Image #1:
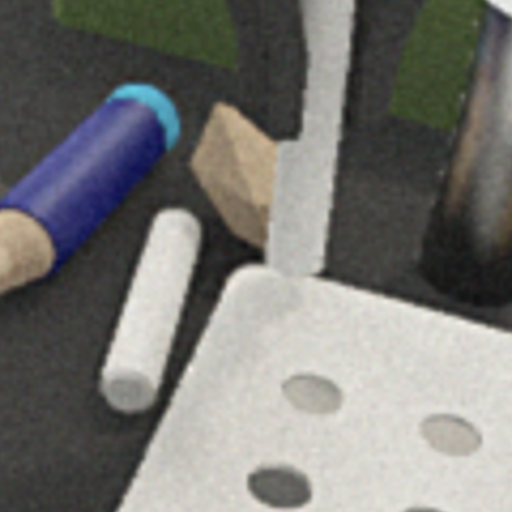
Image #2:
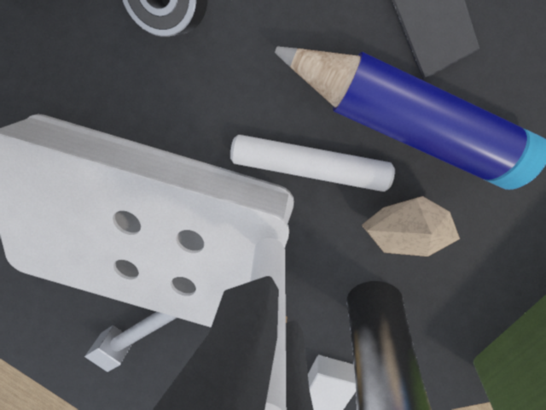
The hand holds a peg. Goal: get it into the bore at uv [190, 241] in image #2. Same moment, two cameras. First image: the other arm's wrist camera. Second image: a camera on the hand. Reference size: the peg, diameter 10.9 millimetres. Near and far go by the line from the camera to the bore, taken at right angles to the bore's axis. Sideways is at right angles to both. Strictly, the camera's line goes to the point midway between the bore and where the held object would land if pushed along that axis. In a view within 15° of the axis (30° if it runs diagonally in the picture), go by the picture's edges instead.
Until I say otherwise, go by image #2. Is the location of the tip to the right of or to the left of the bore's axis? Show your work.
Tip at (269,248), bore at (190,241)
Gap along the axis ≈ 4.3 mm
Pushed straight in, it lands at (271,241)
Its miss has a component of 74.9 px to the right
Scale that way ≈ 2.63 px/mm
Offset = 74.9 / 2.63 = 28.5 mm
=> Right

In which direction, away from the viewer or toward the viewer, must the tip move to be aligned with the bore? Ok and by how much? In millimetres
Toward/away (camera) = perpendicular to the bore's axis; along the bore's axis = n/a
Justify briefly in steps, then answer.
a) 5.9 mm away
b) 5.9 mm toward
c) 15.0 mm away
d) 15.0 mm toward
Image #2: tip at (269,248), bore at (190,241)
Image #1: tip at (293,267), bore at (313,394)
Let g be the gap along the axis, d the offset away from image #2's camera, and s the offset to the right in image #2
s ≈ 28.4 mm
In image #2 it looks -11.2 mm out along the axis: 0.68 g + 0.72 d - 0.12 s = -11.2
In image #1 it looks -9.6 mm across the axis (right is positive): 0.98 d + 0.18 s = -9.6
Solving: g = 4.4 mm, d = -15.0 mm
=> c

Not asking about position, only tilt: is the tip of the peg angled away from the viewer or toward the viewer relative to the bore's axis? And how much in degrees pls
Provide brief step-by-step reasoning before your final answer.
Tip at (269,248)
10 mm back along its center line: (268,266)
If it were straight, that would be at (265,267)
The difference has a component of 2.2 px toward the viewer
At about 2.29 px/mm, that's 2.2 / 2.29 = 1.0 mm
Its tail end leans asin(1.0 / 10) = 6° that way, so its tip points away from the viewer
=> 6° away

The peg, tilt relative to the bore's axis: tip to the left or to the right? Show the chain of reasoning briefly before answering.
Tip at (269,248)
10 mm back along its center line: (268,266)
If it were straight, that would be at (265,267)
The difference has a component of 2.3 px to the right
At about 2.97 px/mm, that's 2.3 / 2.97 = 0.8 mm
Its tail end leans asin(0.8 / 10) = 5° that way, so its tip points to the left
=> Left
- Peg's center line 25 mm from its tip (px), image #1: (307,149)
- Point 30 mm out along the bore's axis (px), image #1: (347,255)
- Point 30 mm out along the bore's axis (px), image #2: (155,300)
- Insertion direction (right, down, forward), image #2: [0.14, -0.51, 0.85]
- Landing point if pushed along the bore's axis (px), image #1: (289,286)

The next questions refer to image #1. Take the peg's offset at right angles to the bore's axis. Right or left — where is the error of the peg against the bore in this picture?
Left

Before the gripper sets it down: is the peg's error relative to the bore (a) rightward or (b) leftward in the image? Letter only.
b

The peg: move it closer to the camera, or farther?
Closer
